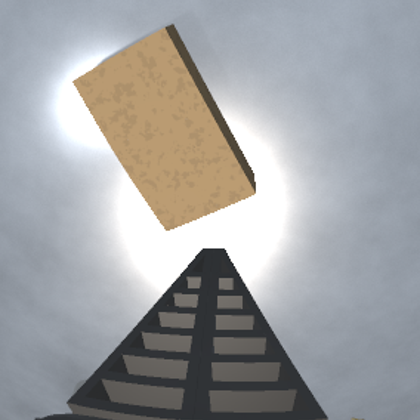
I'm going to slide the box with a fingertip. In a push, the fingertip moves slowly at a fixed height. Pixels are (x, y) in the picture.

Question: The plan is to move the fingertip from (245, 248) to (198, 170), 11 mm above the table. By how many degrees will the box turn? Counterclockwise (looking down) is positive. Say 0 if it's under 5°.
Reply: 0
